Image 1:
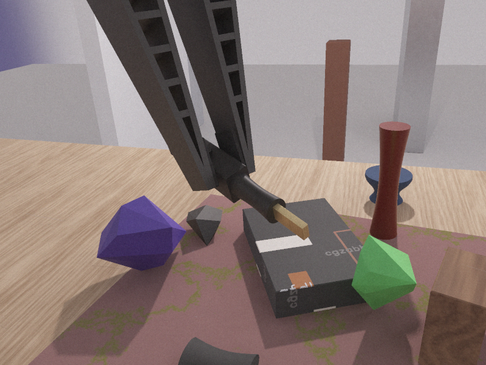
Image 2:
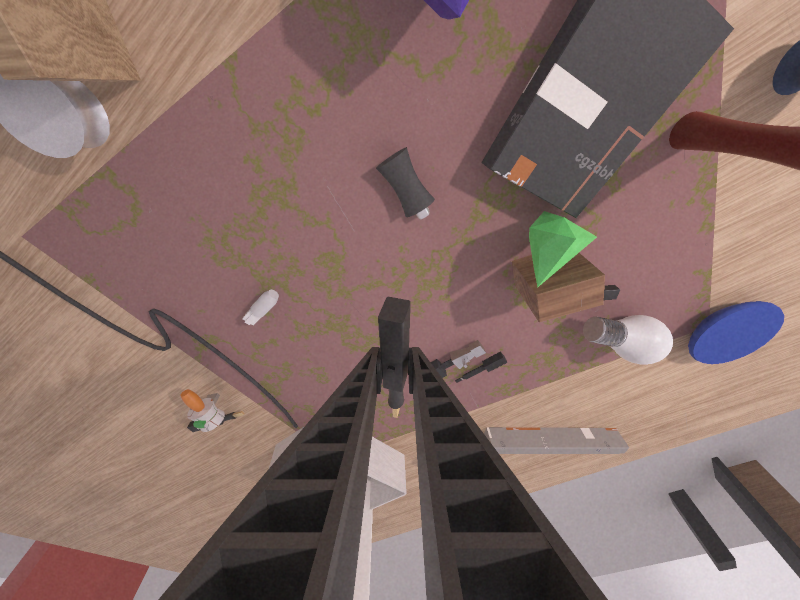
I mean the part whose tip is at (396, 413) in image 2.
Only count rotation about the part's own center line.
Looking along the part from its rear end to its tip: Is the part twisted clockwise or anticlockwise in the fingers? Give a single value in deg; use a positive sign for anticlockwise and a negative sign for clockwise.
-15
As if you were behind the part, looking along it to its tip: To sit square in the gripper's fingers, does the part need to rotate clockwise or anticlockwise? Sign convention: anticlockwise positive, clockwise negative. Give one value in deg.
15
